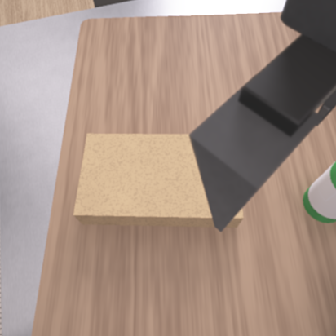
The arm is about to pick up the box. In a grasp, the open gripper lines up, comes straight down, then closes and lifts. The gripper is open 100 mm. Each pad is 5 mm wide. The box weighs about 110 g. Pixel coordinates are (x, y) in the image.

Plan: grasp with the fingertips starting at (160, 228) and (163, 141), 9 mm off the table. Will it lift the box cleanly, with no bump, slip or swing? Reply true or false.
true
